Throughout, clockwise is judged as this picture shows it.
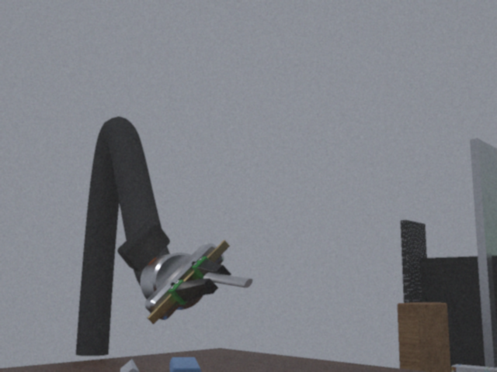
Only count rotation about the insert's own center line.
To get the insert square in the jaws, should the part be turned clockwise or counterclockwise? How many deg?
0.3 degrees counterclockwise
